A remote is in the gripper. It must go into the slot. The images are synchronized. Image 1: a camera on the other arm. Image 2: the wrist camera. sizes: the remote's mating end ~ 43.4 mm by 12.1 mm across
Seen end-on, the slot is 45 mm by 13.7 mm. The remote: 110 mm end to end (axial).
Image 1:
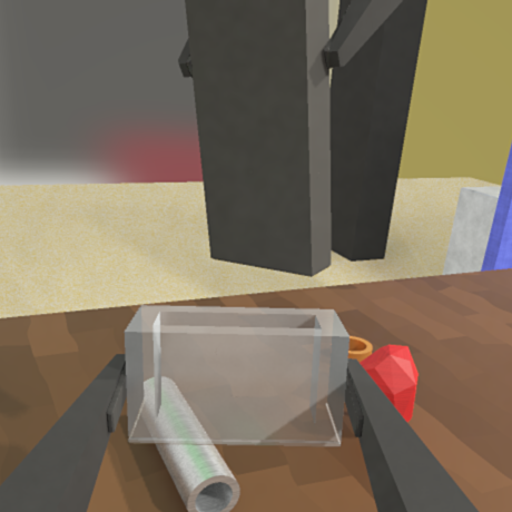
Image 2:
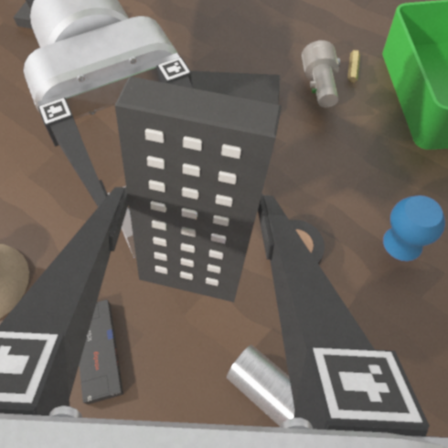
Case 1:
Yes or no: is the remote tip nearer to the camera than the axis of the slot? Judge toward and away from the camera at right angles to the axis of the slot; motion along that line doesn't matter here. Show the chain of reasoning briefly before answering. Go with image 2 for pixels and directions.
Image 2: tip at (189, 279), slot at (170, 192)
Image 1: tip at (268, 263), slot at (237, 319)
Let g be the gap along the axis, d the offset away from image 2's camera, and s the offset to the right in image 2
s ≈ 5.7 mm
In image 2 it looks -39.8 mm out along the axis: 0.44 g + 0.9 d - 0.02 s = -39.8
In image 1 it looks 20.1 mm out along the axis: 0.96 g - 0.26 d + 0.09 s = 20.1
Solving: g = 7.5 mm, d = -47.7 mm
Answer: Yes
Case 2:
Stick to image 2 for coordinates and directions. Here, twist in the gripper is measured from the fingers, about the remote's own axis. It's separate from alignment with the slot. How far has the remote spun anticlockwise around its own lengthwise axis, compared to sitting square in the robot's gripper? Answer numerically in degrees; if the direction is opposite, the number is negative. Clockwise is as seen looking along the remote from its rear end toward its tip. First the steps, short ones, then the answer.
Across its tip, its midline runs from (144, 268) to (234, 290)
Square in the fingers, that would run from (143, 277) to (235, 281)
So it's rolled about 11° clockwise
Answer: -11
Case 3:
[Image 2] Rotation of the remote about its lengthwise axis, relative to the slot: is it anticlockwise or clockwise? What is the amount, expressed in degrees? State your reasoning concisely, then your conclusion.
Across its tip, its midline runs from (144, 268) to (234, 290)
Matched to the slot, that would run from (146, 297) to (230, 262)
So it's rolled about 38° clockwise
Answer: Clockwise, 38°
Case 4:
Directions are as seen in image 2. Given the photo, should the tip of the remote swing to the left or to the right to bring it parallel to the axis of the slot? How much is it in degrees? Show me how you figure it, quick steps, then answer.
Tip at (189, 279)
50 mm back along its center line: (192, 221)
If it were straight, that would be at (187, 241)
The difference has a component of 6.6 px to the right
At about 2.75 px/mm, that's 6.6 / 2.75 = 2.4 mm
Its rear end leans asin(2.4 / 50) = 3° that way, so its tip points to the left
Answer: Right, 3°
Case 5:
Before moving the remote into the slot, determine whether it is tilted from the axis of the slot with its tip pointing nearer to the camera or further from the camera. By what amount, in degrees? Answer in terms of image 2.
Nearer, 9°
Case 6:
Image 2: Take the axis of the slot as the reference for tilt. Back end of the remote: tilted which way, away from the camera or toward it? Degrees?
Away from the camera, 9°
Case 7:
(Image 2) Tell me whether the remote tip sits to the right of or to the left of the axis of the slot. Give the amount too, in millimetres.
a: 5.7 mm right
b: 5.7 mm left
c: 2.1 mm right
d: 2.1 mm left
a
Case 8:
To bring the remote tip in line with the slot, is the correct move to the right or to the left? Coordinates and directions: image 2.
Left
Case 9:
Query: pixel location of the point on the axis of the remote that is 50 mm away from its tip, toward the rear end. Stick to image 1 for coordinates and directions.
(260, 111)
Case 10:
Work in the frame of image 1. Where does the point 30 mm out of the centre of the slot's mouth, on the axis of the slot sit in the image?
(240, 210)
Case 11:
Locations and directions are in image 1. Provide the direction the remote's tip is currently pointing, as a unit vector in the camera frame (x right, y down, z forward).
[0.07, 0.90, 0.42]
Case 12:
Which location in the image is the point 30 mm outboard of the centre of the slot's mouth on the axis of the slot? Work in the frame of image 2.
(167, 164)
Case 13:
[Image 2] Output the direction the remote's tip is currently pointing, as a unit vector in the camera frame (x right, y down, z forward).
[-0.04, 0.60, 0.80]
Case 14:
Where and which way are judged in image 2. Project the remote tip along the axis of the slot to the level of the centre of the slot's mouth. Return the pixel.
(189, 283)
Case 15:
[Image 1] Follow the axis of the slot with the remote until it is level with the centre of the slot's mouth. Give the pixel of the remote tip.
(267, 283)
